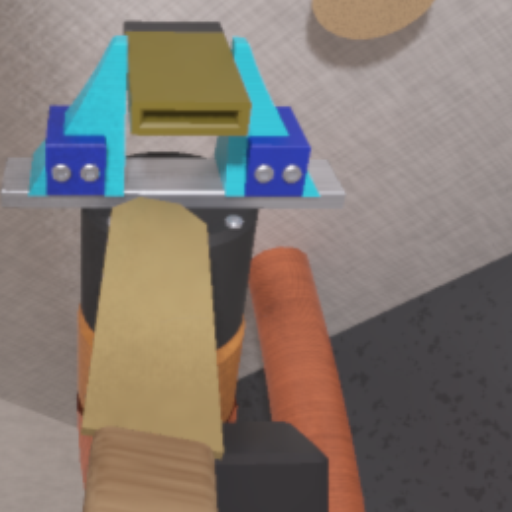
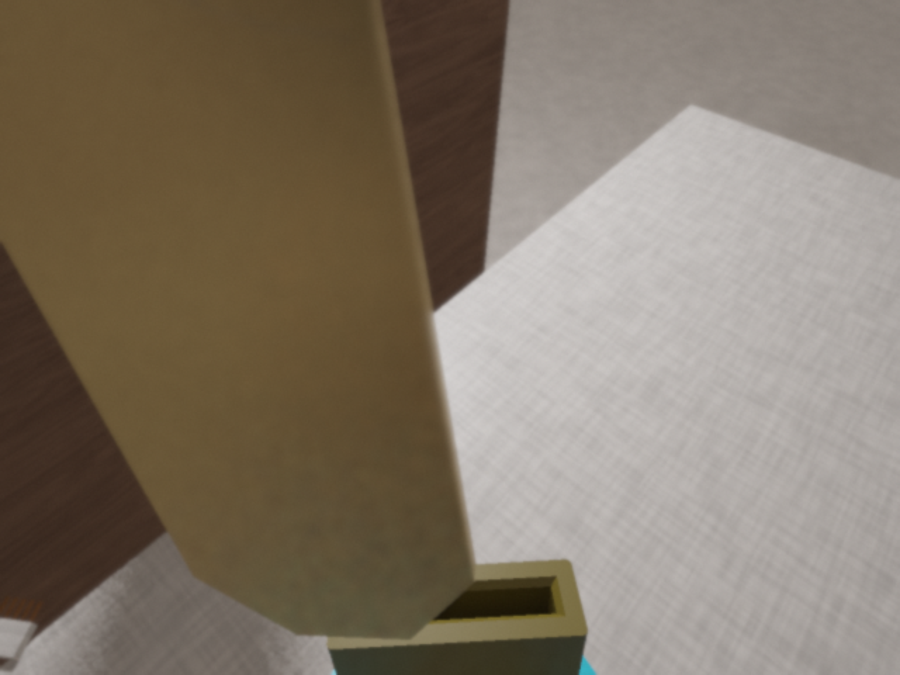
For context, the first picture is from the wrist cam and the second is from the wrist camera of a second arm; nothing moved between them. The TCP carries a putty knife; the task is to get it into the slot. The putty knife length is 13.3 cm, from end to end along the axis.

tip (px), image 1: (159, 201)
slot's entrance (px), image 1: (190, 119)
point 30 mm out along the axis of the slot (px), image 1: (206, 184)
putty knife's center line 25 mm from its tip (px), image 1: (157, 260)
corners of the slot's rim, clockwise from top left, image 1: (143, 112), (238, 113), (237, 125), (142, 124)
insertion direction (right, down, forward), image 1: [-0.02, -0.54, 0.84]
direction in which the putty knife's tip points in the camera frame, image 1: [0.08, -0.48, 0.88]
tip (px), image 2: (353, 633)
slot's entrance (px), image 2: (455, 601)
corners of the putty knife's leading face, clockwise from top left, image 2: (300, 626), (411, 630), (410, 639), (297, 635)
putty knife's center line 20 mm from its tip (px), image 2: (284, 448)
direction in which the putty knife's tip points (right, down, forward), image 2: [0.14, 0.86, 0.49]
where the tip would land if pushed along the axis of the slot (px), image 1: (154, 162)
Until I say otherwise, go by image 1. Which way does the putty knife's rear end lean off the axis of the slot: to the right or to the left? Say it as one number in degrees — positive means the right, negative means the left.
-4
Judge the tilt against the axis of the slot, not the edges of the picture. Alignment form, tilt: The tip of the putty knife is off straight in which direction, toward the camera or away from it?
The tip is off straight by 5° away from the camera.
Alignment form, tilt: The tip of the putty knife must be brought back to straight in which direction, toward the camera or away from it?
The tip must be brought back 5° toward the camera.
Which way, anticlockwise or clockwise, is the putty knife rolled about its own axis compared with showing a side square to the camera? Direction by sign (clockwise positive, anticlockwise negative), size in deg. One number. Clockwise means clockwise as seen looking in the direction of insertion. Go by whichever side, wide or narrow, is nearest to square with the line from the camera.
10
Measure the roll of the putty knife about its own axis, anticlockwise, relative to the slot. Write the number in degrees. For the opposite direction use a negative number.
-8
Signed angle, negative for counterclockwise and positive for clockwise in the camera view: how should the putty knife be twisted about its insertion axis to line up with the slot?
-8°
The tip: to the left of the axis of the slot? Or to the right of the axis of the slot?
left
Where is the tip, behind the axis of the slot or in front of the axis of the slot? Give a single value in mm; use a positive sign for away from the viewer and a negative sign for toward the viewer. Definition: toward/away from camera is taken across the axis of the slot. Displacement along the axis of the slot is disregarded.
10.3
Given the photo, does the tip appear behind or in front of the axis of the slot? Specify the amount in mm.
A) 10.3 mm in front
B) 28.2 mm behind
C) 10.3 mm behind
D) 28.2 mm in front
C
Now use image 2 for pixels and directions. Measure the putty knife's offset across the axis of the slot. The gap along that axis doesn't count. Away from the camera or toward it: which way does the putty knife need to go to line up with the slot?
away
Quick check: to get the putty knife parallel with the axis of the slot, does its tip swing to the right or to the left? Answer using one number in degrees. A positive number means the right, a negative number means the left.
-5
